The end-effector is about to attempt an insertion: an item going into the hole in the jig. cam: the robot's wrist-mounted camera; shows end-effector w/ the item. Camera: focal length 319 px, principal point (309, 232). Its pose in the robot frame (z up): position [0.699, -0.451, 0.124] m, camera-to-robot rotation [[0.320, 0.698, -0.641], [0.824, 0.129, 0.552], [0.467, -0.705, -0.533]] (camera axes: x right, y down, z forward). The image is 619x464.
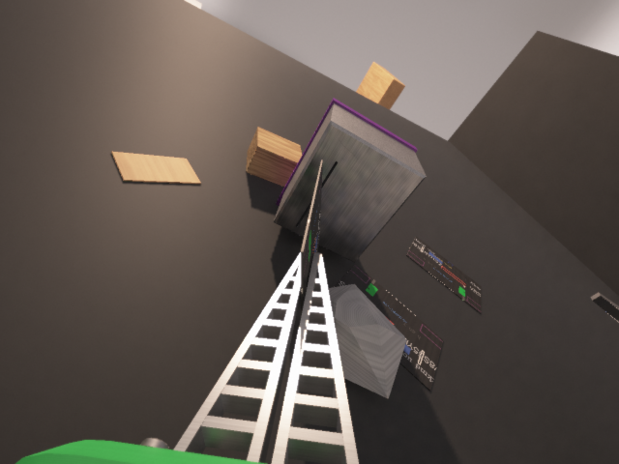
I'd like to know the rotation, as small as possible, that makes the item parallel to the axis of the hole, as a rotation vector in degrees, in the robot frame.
[0, 0, 1]

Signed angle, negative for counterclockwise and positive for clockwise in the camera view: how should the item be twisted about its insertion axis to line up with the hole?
27°

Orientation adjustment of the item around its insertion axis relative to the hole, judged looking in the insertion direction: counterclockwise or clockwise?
clockwise

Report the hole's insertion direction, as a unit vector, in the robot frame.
[-0.88, 0.47, 0.00]

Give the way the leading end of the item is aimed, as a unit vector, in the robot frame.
[-0.88, 0.48, 0.00]

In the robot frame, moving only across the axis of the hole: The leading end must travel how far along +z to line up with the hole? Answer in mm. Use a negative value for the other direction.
-4.3

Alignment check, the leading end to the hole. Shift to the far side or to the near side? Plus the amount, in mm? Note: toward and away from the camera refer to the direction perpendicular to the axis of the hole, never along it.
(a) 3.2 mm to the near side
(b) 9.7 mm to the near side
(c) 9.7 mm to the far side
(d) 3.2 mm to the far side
d

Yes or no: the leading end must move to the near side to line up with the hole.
No

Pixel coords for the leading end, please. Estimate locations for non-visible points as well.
(320, 202)

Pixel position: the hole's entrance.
(315, 196)

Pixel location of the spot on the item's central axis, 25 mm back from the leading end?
(316, 223)

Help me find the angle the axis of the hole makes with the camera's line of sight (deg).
28 deg

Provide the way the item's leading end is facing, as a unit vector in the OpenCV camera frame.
[0.11, -0.55, 0.83]

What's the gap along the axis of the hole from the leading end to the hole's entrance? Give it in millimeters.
12.0 mm

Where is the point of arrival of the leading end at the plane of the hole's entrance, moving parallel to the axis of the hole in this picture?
(321, 193)

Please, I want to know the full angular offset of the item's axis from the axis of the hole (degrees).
1 deg
